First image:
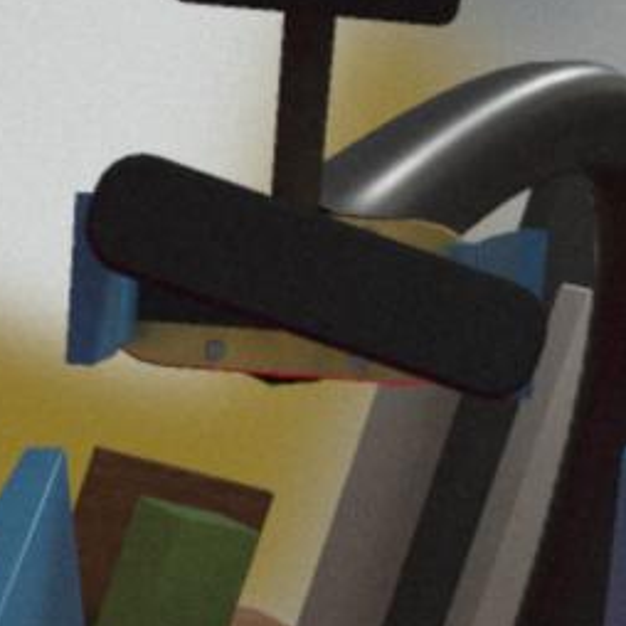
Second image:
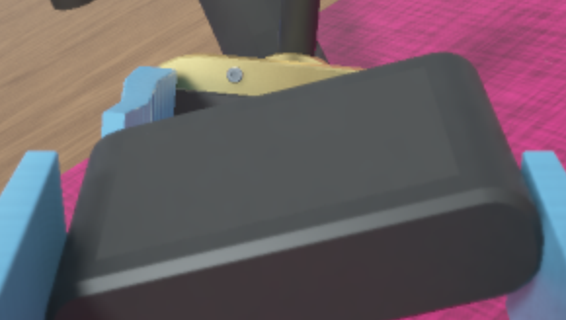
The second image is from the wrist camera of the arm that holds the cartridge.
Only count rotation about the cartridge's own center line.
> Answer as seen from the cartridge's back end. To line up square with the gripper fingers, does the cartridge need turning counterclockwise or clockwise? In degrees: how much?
Clockwise, 15°
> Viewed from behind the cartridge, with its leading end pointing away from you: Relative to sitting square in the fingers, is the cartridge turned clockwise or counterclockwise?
Counterclockwise
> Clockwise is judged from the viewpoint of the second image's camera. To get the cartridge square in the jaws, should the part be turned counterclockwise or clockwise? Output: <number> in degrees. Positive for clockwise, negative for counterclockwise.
15
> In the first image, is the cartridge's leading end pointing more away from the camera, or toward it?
Toward
